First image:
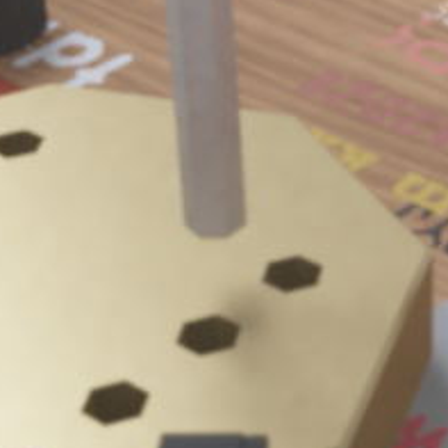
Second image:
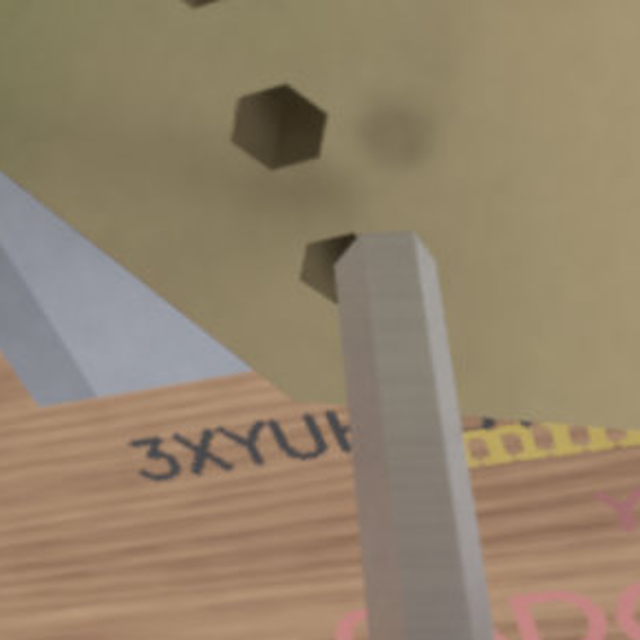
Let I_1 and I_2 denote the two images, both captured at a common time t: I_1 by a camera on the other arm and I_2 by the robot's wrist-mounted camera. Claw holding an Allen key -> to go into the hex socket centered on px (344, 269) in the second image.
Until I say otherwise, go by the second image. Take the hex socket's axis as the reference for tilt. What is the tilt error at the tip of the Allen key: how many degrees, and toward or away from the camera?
4.3° toward the camera

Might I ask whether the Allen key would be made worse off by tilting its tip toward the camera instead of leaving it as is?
Yes

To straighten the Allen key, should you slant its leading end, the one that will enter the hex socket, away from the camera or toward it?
away

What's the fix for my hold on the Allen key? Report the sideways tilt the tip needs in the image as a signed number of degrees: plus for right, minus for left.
8.4°

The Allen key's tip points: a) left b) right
a

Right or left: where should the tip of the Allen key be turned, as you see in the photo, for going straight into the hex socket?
right

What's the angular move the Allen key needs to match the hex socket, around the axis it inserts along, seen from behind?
21.8 degrees counterclockwise

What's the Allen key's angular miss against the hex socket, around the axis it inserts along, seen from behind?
21.8 degrees clockwise

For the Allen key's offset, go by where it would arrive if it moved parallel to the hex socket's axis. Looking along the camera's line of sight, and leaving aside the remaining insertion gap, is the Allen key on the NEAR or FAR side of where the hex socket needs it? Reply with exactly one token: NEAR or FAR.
NEAR

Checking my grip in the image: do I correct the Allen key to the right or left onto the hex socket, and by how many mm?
Left, 3.7 mm

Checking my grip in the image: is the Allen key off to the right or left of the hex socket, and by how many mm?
Right, 3.7 mm

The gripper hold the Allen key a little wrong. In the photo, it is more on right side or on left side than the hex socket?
Right side
